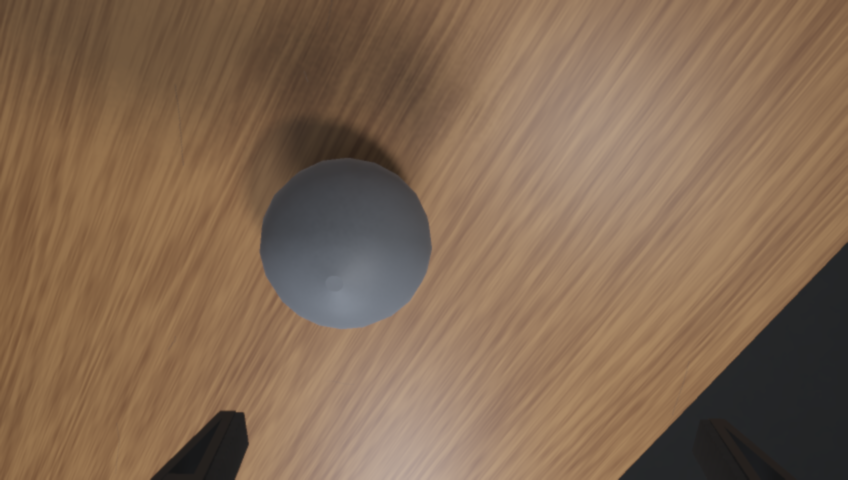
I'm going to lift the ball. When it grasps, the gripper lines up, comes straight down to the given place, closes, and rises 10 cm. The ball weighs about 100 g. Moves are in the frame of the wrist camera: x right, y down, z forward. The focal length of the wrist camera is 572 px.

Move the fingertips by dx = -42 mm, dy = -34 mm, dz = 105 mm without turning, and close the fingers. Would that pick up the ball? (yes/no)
yes
